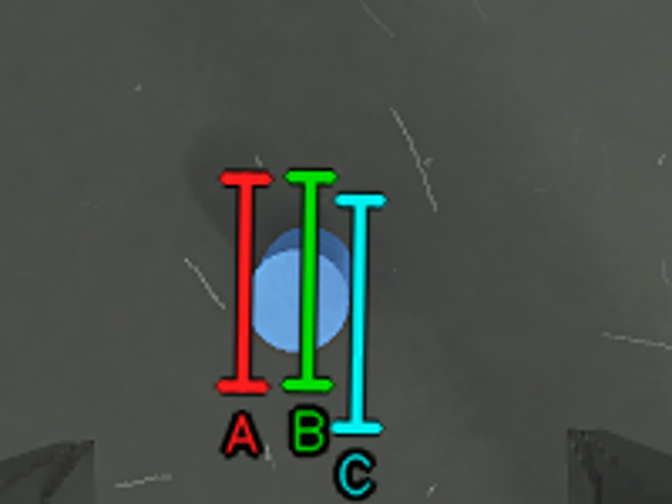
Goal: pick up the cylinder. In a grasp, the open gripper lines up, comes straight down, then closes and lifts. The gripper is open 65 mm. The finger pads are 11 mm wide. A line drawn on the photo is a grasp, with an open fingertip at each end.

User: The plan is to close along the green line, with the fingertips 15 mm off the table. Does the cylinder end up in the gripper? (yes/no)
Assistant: yes
